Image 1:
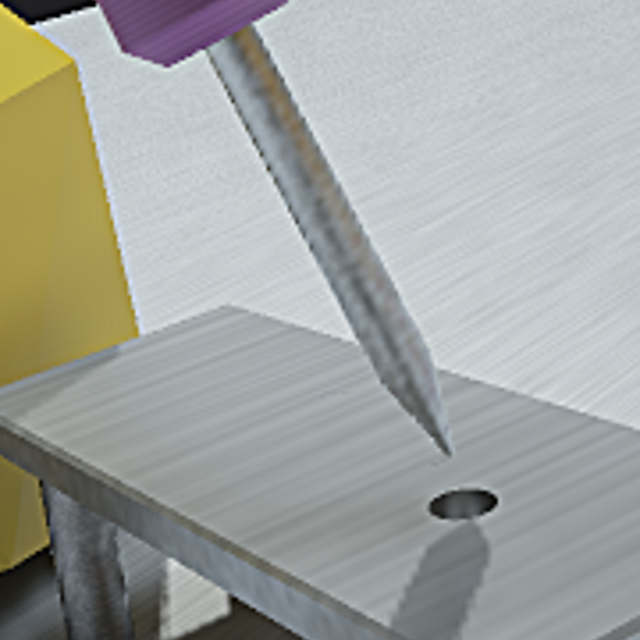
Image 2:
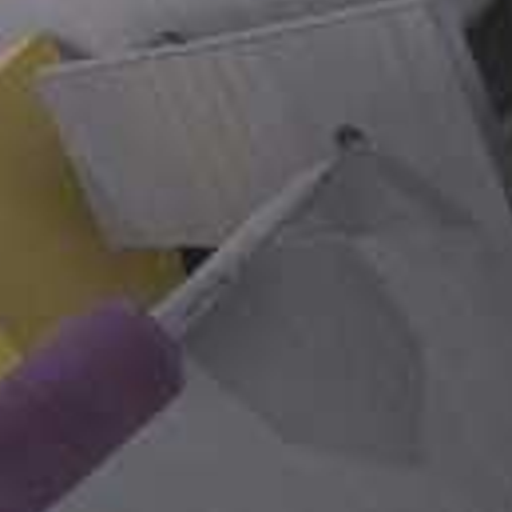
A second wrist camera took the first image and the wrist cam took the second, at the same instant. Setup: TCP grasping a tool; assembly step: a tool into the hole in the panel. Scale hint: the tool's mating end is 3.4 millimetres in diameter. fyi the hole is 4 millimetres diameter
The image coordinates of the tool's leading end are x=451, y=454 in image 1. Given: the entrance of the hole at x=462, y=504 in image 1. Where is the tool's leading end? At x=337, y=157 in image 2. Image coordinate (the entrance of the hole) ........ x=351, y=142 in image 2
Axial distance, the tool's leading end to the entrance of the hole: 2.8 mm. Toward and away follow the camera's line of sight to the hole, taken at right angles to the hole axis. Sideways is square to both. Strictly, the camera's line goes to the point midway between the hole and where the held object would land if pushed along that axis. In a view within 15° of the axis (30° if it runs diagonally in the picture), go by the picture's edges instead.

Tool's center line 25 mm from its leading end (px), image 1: x=235, y=48
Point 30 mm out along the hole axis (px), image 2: x=158, y=304
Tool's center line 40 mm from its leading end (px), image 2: x=39, y=431
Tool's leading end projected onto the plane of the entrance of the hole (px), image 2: x=352, y=143
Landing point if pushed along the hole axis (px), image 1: x=462, y=505
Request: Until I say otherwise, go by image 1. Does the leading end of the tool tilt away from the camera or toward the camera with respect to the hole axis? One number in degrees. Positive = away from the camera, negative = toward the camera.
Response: -5
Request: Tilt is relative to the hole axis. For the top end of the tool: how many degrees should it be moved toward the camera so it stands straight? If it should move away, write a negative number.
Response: +5°
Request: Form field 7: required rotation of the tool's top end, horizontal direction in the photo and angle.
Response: Right, 17°
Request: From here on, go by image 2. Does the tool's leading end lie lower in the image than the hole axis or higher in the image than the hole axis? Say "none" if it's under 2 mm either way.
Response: none
